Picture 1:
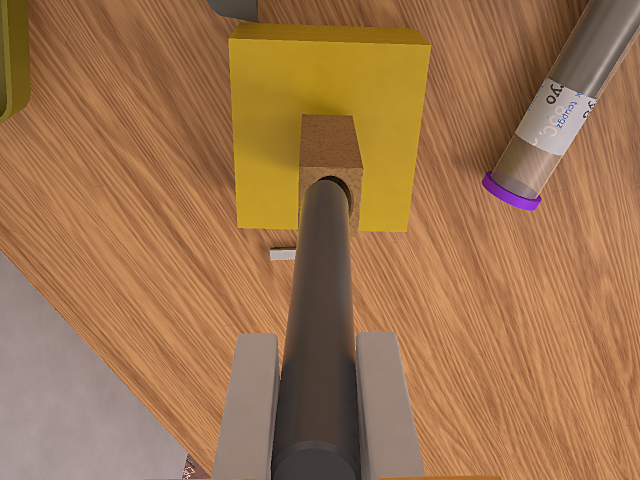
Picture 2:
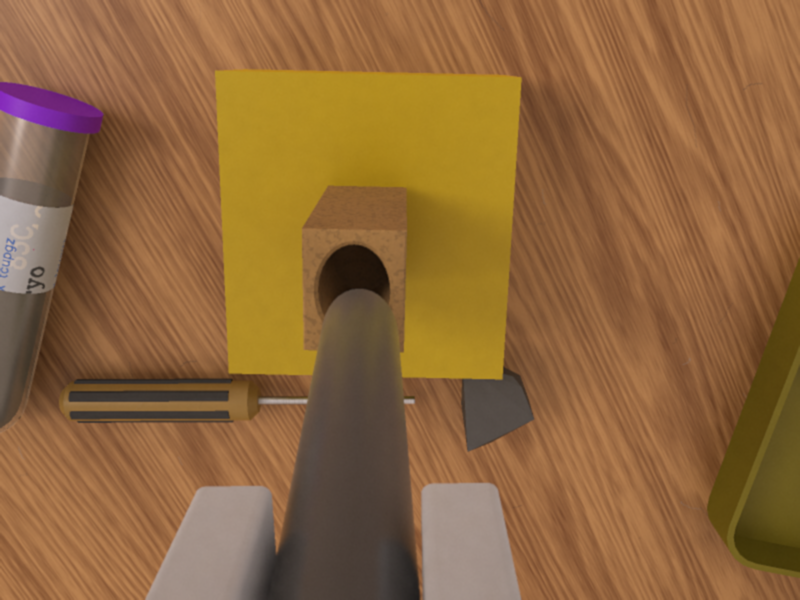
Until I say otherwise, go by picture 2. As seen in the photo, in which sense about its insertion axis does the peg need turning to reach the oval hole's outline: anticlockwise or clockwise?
clockwise
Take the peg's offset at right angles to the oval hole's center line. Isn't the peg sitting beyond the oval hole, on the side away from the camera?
Yes
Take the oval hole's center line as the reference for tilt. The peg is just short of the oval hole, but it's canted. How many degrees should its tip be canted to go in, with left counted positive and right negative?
-2°
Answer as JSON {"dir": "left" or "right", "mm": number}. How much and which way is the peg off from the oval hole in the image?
{"dir": "right", "mm": 3.2}
